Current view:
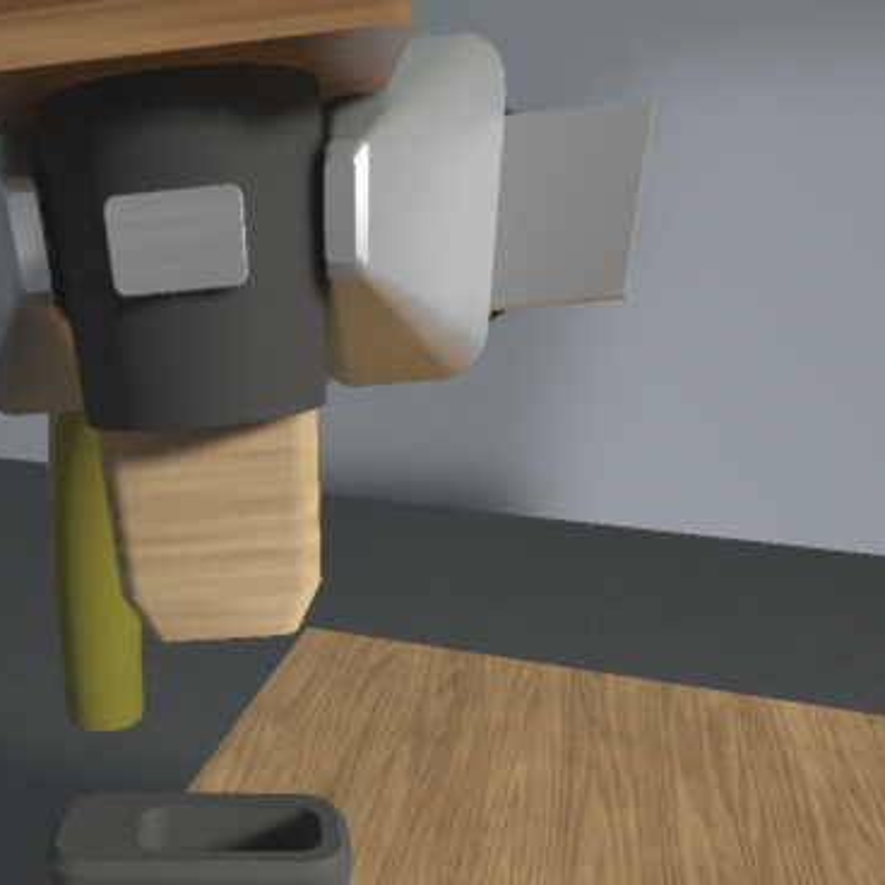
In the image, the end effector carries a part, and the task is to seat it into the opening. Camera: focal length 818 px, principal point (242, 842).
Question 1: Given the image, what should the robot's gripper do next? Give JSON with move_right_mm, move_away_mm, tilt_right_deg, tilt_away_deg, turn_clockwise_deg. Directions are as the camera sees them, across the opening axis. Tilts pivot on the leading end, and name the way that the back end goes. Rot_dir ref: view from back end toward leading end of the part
{"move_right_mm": 0.5, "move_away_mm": -5.3, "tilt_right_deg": 5, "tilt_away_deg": 2, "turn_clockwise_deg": -2}

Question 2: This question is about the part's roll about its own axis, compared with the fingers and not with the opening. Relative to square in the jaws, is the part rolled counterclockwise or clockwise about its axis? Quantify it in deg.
0 degrees

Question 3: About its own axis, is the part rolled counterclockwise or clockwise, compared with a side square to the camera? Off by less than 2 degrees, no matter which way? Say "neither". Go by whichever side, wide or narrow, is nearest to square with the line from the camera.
clockwise
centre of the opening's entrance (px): (230, 827)
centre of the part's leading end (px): (225, 626)
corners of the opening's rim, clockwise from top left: (143, 805), (318, 806), (325, 851), (133, 850)
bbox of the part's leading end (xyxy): [149, 611, 298, 642]
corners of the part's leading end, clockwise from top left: (158, 620), (297, 611), (298, 633), (149, 642)
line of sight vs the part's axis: 71 degrees
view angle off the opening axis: 60 degrees
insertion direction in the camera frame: [0.00, 0.85, 0.52]

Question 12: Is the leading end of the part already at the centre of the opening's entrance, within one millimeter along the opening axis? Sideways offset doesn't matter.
no
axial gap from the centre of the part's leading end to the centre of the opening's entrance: 30 mm
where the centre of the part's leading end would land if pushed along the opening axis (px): (227, 811)
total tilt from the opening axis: 5 degrees
